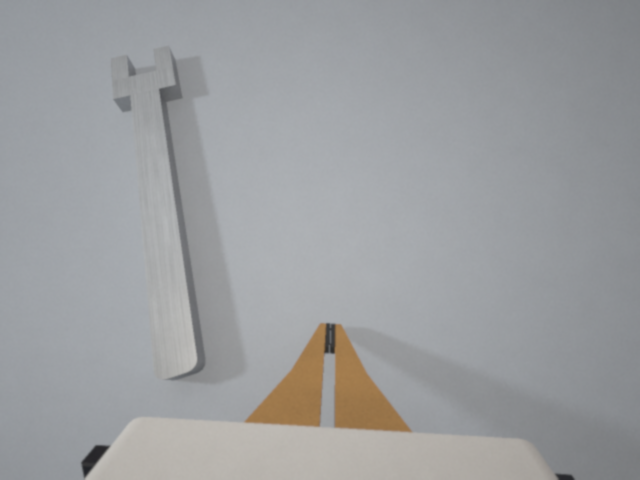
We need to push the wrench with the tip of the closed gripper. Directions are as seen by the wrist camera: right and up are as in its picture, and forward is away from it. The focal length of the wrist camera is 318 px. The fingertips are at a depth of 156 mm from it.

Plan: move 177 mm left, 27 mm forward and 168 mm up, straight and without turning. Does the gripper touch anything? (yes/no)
no

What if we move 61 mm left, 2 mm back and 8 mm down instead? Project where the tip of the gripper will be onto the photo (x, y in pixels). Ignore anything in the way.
(204, 344)

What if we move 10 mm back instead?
(331, 332)

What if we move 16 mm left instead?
(297, 326)
